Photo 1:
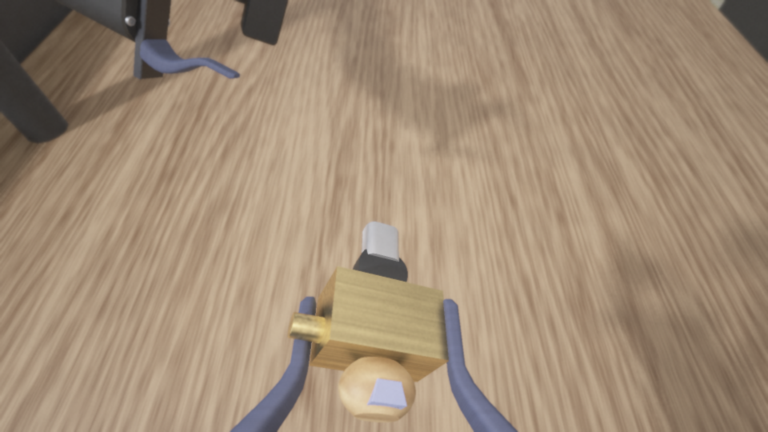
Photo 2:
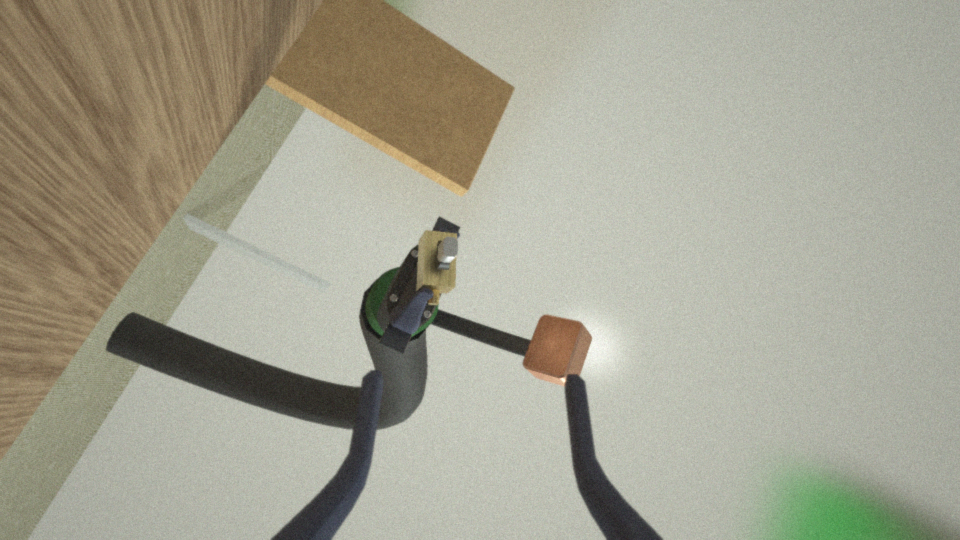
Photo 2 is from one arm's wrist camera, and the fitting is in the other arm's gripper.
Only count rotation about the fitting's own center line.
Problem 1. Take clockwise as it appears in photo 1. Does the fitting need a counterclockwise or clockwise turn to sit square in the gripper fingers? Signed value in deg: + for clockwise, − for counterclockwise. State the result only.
-21.7
